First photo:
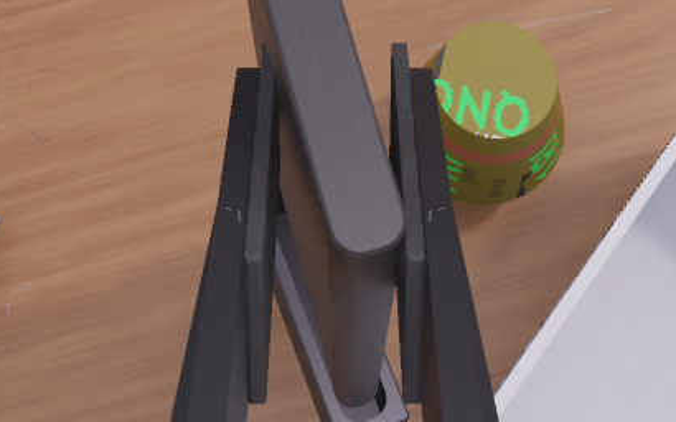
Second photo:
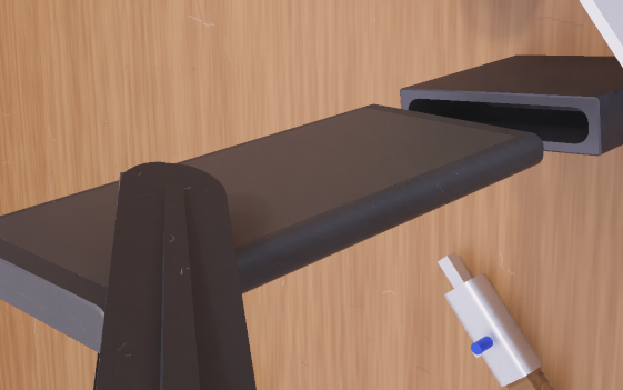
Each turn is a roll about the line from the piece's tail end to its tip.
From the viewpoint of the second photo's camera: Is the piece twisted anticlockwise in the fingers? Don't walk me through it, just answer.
yes
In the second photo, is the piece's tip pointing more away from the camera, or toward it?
away
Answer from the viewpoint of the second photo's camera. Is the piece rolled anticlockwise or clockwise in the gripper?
anticlockwise
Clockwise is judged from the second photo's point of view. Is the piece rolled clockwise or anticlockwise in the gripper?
anticlockwise
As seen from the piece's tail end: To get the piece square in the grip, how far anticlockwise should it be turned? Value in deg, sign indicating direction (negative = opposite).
-15
